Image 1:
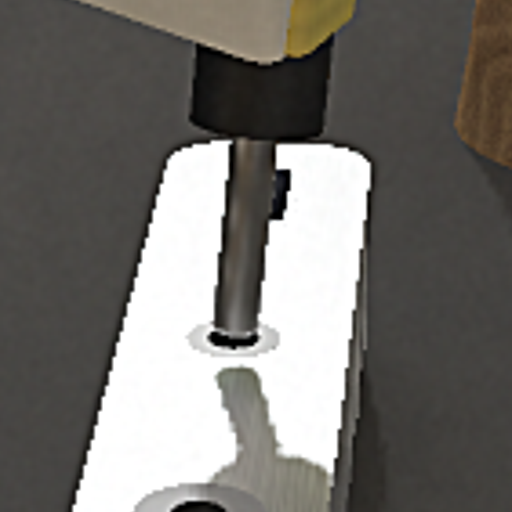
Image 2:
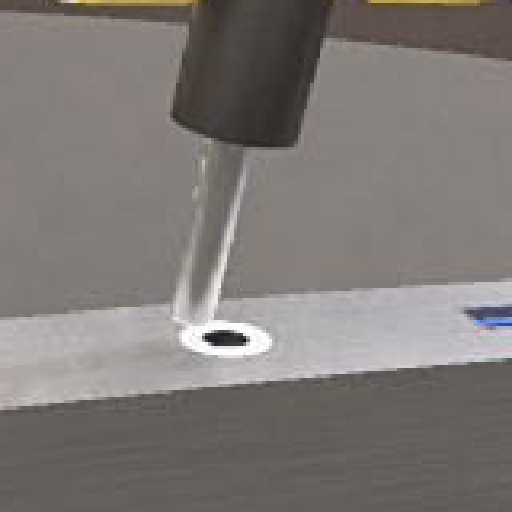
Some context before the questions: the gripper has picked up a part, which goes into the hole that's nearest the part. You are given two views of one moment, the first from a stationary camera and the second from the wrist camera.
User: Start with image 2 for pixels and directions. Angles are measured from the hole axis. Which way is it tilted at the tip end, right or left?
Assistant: left
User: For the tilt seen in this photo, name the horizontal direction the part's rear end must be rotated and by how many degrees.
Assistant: Left, 9°
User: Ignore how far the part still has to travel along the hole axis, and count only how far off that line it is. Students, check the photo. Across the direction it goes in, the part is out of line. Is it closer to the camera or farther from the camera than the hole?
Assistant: Closer
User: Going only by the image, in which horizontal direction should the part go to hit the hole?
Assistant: Rightward
